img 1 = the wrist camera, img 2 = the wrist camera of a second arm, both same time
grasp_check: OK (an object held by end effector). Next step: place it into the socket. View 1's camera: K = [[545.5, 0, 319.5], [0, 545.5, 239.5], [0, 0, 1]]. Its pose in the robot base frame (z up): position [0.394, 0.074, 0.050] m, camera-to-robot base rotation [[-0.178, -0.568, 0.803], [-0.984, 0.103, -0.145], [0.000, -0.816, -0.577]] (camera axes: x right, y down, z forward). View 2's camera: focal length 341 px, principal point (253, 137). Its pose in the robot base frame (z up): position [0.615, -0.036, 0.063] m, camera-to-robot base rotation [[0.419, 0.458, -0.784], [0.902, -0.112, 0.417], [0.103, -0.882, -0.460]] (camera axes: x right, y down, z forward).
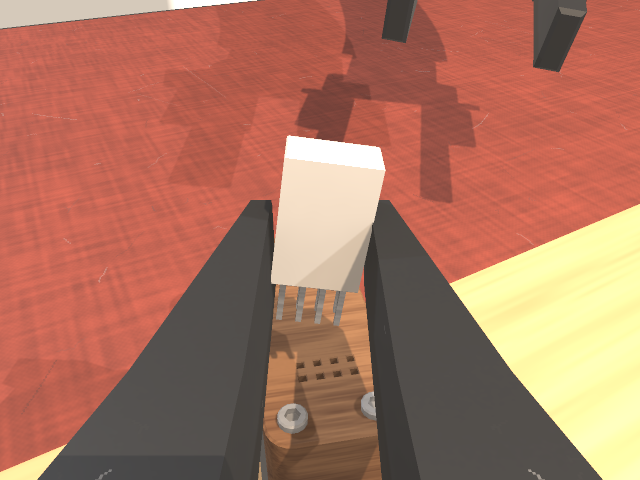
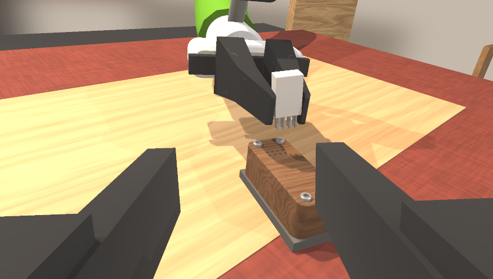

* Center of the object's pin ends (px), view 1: (307, 314)
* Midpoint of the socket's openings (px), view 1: (327, 367)
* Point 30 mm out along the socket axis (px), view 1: (328, 248)
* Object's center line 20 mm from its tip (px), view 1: (322, 222)
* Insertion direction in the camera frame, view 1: [0.00, 0.82, 0.58]
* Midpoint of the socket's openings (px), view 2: (276, 152)
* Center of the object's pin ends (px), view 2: (285, 127)
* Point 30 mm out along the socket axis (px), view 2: (283, 105)
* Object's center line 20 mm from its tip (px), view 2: (286, 95)
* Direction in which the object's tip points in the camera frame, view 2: [0.02, 0.85, 0.52]
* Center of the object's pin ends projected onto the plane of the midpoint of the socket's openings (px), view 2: (281, 151)
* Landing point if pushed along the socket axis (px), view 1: (308, 371)
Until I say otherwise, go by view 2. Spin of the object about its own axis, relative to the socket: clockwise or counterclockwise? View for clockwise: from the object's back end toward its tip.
Clockwise
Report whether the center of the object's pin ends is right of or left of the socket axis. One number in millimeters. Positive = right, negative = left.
+3
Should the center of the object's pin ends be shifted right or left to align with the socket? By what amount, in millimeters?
3 mm left
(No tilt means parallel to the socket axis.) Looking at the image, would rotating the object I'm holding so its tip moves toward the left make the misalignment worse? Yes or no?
No
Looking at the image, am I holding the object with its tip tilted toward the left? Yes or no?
No
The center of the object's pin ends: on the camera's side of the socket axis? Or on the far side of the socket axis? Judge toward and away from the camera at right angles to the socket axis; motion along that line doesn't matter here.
Far side
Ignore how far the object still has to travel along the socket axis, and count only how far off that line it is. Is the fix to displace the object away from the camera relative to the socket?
No
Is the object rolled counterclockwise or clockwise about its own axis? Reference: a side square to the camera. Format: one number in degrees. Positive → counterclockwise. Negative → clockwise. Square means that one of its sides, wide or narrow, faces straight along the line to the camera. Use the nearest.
+20.1
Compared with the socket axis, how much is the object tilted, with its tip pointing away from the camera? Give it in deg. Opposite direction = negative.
+5.1
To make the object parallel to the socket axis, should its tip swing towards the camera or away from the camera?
Towards
